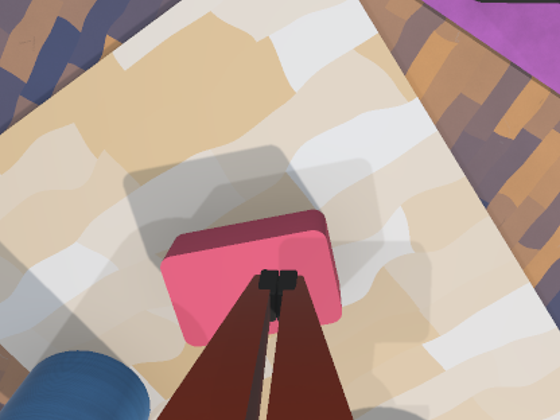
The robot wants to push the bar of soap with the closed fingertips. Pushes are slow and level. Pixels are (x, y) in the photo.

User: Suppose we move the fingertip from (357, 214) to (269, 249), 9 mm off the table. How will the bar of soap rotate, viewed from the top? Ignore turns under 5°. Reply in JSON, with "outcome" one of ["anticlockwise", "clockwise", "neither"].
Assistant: {"outcome": "anticlockwise"}
